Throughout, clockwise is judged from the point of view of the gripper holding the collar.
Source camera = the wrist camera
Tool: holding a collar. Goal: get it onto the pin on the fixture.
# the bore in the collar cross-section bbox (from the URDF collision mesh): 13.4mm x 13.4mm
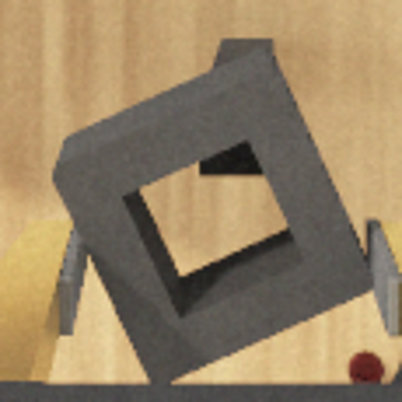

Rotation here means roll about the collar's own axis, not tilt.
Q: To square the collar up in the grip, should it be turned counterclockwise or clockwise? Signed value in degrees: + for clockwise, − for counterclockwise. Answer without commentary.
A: 25
